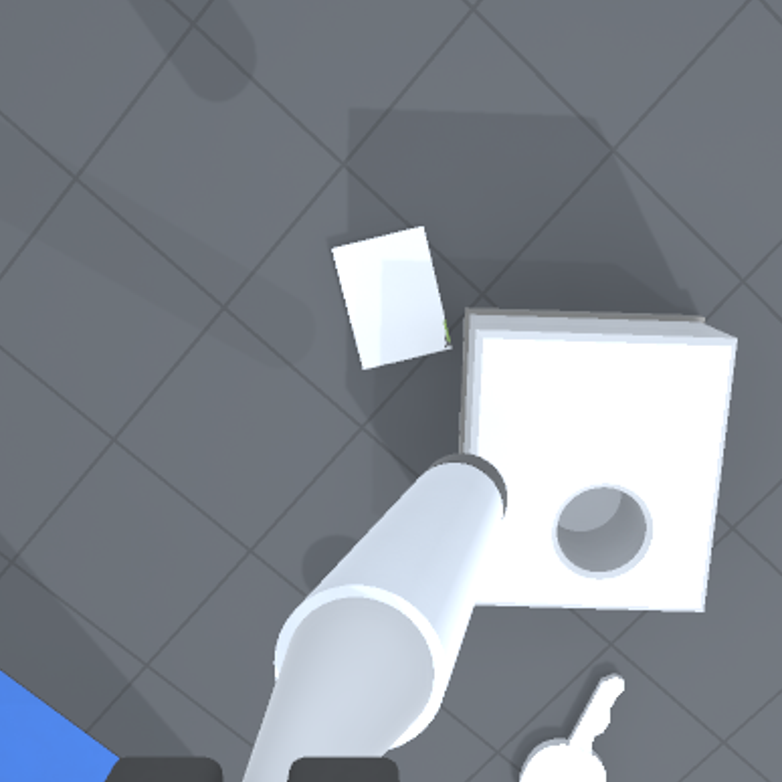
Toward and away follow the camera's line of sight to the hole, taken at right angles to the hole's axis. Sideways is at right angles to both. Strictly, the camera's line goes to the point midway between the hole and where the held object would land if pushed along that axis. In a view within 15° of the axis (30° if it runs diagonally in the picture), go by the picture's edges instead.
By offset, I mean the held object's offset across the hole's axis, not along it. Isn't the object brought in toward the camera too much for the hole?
Yes

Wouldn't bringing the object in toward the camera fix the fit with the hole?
No

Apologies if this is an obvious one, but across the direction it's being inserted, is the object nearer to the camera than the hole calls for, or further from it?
nearer

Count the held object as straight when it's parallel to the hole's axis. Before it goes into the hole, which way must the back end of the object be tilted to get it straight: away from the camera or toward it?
The back end must be tilted 9° away from the camera.

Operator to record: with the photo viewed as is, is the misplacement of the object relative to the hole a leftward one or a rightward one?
Leftward

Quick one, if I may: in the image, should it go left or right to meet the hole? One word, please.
right

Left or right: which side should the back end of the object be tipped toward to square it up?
Right
